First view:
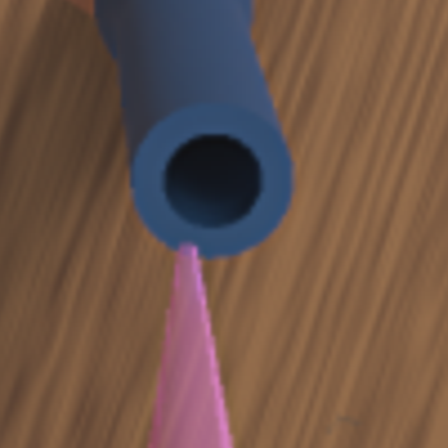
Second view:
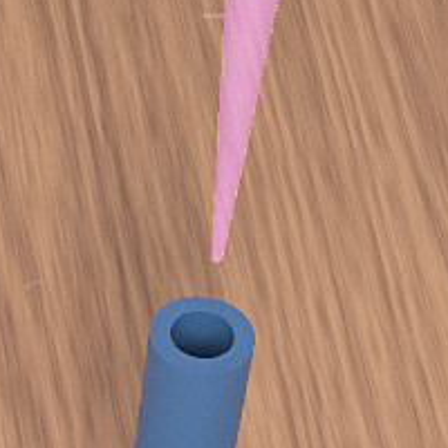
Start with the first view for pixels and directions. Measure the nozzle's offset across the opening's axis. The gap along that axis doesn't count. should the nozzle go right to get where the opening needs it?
yes
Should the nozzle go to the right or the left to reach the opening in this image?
The right
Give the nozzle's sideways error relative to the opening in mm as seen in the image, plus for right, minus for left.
-3.1 mm
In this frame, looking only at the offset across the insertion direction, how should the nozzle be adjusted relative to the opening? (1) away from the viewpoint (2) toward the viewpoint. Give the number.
2
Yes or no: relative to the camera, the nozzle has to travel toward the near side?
Yes
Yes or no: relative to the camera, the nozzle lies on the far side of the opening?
Yes
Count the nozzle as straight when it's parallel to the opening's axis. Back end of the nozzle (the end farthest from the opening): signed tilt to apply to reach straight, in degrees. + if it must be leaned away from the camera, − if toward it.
-4°
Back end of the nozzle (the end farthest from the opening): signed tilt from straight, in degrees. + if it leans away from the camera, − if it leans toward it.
4°
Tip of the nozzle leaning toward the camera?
Yes
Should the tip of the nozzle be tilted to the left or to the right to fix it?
The tip should be tilted to the left.
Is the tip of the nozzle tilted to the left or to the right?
The tip is tilted to the right.
